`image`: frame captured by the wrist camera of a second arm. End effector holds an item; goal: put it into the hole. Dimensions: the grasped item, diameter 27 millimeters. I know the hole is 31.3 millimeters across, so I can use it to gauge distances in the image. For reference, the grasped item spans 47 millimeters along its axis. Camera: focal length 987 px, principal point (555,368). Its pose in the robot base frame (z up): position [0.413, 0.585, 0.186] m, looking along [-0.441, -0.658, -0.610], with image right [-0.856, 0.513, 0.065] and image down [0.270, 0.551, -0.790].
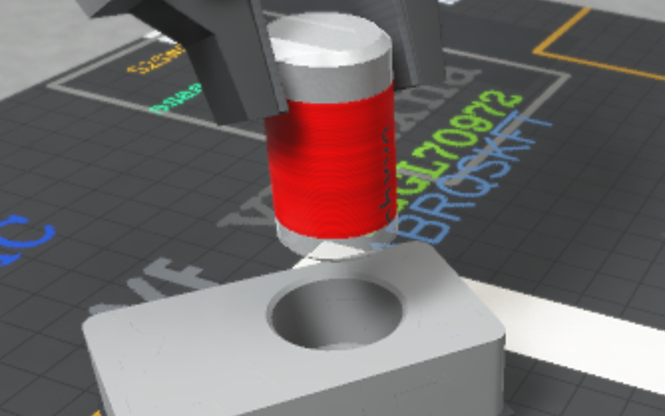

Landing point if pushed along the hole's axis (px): (344,310)
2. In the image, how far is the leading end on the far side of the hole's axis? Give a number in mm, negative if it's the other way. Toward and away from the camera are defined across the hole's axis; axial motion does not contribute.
-0.9
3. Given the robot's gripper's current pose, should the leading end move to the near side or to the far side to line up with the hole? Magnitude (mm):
Far side, 0.9 mm
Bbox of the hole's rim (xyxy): [270, 274, 402, 347]
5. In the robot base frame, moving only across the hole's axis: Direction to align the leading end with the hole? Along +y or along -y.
-y
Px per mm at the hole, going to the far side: 2.3
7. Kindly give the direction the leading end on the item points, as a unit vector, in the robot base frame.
[0.00, 0.00, -1.00]
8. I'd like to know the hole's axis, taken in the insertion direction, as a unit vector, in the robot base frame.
[0.00, 0.00, -1.00]
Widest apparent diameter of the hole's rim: 132 px
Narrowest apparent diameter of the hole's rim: 73 px
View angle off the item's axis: 60 degrees
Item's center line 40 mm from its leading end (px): (325,64)
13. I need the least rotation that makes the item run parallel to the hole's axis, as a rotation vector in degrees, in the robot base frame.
[0, 0, 0]
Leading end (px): (338,235)
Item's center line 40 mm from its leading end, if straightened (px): (325,64)
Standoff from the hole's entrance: 20.8 mm
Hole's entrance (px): (337,309)
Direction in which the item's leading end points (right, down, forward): [-0.07, 0.79, 0.61]
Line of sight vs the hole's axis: 56 degrees
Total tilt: 0 degrees
